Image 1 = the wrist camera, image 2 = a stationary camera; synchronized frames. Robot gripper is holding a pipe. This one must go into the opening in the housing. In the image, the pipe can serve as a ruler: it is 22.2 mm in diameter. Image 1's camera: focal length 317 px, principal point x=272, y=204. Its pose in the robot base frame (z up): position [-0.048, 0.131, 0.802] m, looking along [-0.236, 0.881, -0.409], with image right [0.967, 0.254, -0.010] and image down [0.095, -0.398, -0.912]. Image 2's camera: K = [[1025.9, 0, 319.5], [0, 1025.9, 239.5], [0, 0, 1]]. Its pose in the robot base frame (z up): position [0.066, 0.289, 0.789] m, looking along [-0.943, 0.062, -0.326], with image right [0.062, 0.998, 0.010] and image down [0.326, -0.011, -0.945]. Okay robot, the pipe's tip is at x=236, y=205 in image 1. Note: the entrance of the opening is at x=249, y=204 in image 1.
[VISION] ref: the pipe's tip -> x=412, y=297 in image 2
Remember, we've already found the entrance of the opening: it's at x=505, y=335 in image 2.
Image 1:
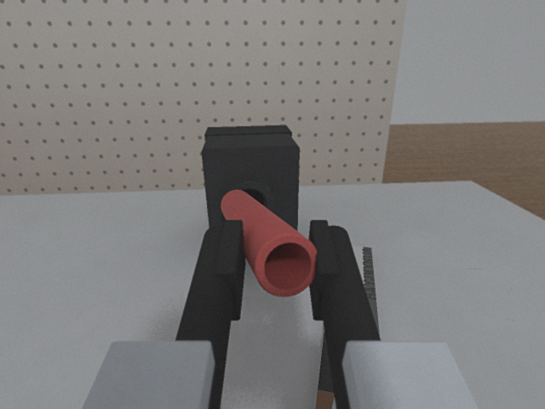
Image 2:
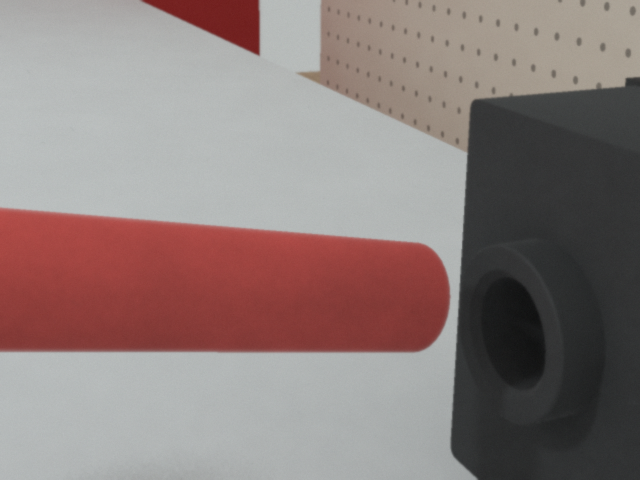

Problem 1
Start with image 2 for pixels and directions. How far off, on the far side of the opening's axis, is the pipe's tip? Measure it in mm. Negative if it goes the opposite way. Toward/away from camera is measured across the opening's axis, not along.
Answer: 5.4
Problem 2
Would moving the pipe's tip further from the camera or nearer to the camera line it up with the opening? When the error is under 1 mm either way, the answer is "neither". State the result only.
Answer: Nearer
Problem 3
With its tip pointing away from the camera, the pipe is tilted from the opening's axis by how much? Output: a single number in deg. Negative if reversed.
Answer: 14
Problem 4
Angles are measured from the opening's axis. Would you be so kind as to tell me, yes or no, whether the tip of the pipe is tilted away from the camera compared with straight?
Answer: Yes
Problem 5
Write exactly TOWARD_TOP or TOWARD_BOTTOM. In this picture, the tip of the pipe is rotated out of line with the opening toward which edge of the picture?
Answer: TOWARD_BOTTOM
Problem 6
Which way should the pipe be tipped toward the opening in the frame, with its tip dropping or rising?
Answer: rising
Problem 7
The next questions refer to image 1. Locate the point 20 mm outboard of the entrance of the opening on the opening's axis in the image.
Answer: x=251, y=216
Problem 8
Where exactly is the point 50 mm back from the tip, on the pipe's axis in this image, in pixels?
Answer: x=249, y=220
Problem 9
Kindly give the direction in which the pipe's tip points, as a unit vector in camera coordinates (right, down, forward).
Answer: [-0.25, -0.16, 0.96]
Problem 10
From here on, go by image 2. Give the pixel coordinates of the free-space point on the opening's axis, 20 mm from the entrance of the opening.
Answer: x=419, y=351
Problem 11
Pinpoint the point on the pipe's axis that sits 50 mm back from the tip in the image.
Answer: x=193, y=287
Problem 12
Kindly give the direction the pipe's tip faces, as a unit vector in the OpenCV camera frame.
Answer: [0.81, 0.06, 0.58]
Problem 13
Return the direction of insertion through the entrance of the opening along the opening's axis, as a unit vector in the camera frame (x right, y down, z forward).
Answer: [0.91, -0.13, 0.39]
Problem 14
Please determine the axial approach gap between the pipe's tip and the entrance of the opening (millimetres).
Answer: 16.4 mm
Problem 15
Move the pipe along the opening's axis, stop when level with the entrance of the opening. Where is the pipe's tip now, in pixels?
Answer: x=481, y=285
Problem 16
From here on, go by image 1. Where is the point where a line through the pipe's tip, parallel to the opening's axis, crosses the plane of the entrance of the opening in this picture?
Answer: x=236, y=196
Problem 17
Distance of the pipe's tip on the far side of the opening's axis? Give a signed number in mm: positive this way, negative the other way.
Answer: -7.3
